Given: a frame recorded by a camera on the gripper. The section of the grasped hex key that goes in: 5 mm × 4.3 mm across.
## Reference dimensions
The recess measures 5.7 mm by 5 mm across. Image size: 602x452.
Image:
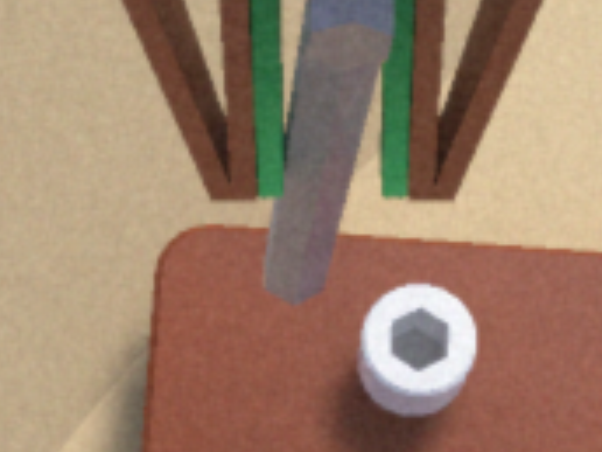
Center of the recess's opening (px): [419, 339]
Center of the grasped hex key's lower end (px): [293, 275]
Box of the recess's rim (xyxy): [389, 308, 449, 370]
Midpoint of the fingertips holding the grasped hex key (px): [332, 179]
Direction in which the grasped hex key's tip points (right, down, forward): [-0.10, 0.18, 0.98]
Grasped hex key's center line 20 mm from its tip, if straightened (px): [298, 172]
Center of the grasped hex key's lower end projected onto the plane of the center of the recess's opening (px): [290, 345]
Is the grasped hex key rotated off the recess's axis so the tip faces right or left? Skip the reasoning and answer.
Left
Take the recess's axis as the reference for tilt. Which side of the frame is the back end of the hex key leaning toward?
Right
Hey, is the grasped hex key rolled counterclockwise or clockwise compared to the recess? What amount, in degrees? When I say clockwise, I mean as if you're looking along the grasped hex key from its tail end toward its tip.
3 deg counterclockwise
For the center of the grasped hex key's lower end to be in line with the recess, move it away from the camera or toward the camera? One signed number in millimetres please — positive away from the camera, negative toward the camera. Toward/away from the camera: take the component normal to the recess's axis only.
2
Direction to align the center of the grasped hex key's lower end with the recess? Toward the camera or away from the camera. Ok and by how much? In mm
2 mm away
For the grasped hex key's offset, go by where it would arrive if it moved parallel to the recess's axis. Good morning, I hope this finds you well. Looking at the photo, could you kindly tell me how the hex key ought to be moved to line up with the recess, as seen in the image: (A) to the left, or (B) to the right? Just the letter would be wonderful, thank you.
B
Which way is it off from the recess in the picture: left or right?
Left
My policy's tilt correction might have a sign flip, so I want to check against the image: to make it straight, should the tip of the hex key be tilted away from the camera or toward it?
The tip should be tilted away from the camera.
